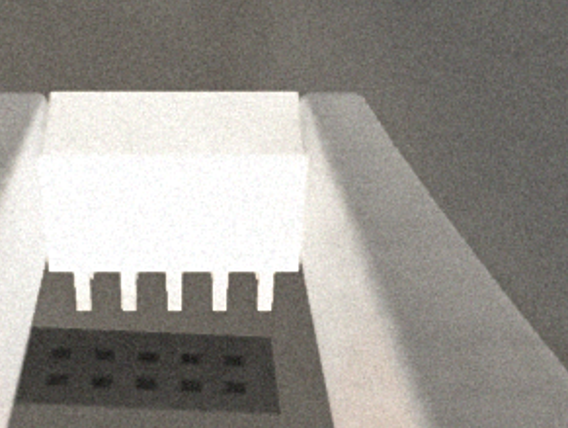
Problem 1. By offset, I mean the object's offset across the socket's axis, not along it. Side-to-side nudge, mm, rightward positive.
-2.6 mm

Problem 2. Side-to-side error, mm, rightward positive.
2.6 mm

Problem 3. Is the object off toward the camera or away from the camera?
away from the camera

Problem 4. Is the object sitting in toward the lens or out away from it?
out

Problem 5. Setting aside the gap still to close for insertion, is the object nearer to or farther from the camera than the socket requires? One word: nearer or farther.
farther

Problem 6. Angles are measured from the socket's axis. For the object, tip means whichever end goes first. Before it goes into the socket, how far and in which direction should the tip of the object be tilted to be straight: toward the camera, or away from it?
13° toward the camera

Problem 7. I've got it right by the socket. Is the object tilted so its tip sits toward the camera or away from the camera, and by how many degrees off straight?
Tip away from the camera, 13°

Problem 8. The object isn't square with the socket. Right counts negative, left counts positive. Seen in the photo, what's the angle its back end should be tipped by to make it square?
-3°

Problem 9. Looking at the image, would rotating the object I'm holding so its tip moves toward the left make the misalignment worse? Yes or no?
No
